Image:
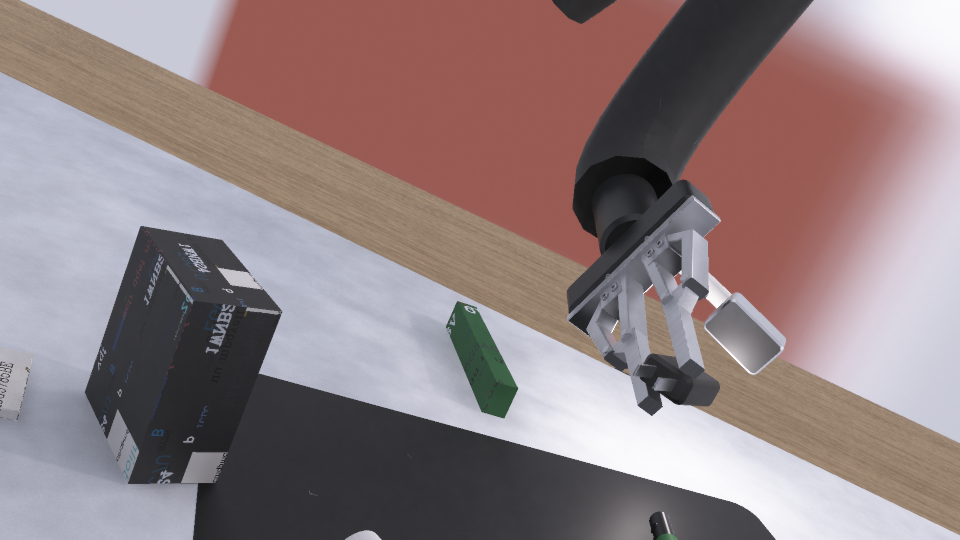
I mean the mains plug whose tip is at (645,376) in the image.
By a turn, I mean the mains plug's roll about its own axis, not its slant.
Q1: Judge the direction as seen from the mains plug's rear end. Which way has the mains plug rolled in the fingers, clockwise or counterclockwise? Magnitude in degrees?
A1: Clockwise, 20 deg
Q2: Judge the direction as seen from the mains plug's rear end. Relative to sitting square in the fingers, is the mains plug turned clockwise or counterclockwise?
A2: Clockwise
